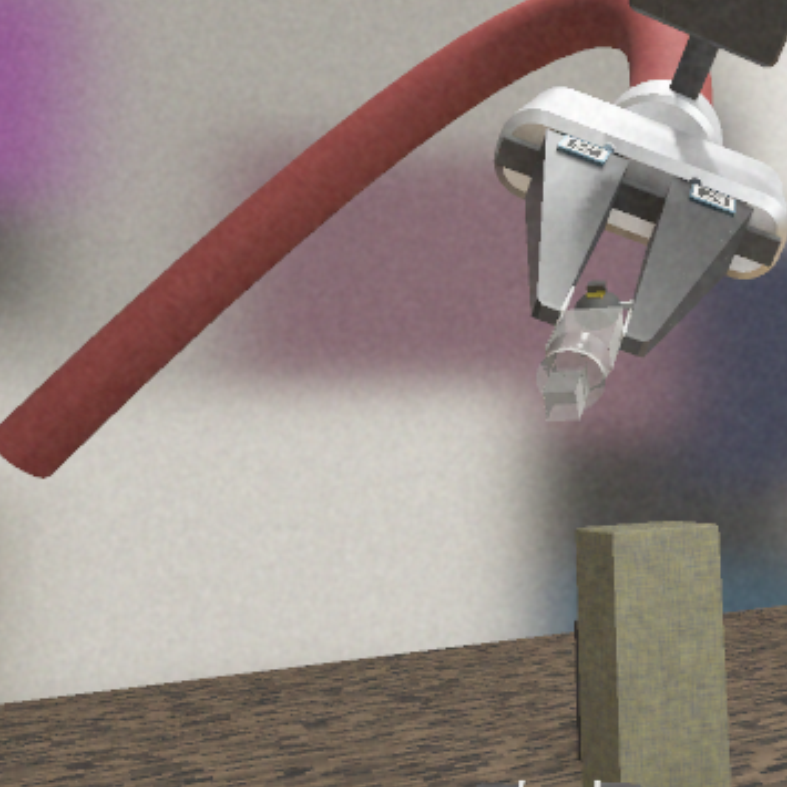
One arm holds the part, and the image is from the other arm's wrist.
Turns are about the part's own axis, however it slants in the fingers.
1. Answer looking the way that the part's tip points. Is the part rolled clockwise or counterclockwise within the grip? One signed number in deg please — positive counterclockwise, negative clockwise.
-25

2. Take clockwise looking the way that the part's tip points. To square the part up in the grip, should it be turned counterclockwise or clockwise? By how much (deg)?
counterclockwise, 25 deg

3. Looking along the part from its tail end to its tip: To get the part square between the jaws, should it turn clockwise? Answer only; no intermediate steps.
no

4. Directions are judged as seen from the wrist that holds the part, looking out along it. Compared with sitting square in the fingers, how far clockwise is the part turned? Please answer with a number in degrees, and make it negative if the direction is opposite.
25
